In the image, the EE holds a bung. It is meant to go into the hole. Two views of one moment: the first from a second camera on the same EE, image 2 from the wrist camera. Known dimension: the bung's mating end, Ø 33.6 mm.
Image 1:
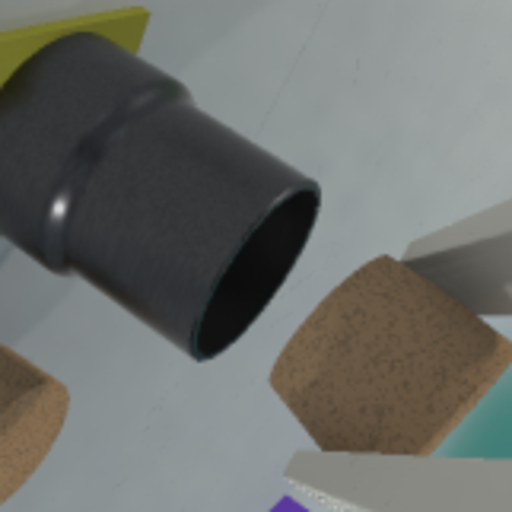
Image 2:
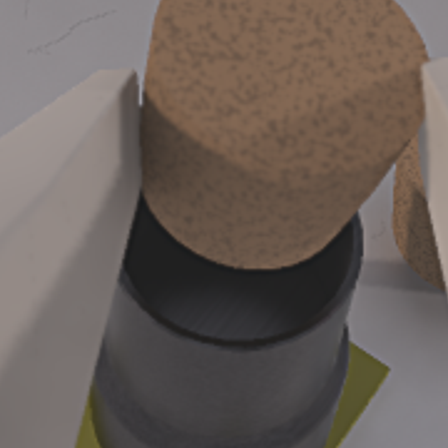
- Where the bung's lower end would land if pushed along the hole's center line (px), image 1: [259, 272]
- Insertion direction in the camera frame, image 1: [-0.81, -0.57, 0.14]
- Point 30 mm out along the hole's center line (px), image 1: [402, 371]
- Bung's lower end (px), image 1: [332, 322]
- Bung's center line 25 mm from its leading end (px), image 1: [440, 422]
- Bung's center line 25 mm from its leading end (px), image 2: [292, 59]
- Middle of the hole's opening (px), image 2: [236, 230]
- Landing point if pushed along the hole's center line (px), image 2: [236, 232]
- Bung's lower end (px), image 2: [245, 171]
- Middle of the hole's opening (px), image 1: [259, 273]
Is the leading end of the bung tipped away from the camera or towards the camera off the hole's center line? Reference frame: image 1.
Away
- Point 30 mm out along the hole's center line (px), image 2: [254, 104]
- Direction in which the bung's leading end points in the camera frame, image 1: [-0.72, -0.67, 0.18]
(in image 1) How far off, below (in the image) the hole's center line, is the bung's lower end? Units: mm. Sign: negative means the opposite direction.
-0.1
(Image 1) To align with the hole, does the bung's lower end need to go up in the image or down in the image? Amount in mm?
Down, 0.1 mm
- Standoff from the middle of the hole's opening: 15.5 mm
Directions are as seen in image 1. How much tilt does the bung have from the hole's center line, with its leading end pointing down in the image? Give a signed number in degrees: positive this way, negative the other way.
-8
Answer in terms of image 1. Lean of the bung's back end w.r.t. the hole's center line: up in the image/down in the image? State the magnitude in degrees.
Down, 8 deg
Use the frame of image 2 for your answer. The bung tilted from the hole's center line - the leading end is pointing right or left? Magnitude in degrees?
Left, 9 deg
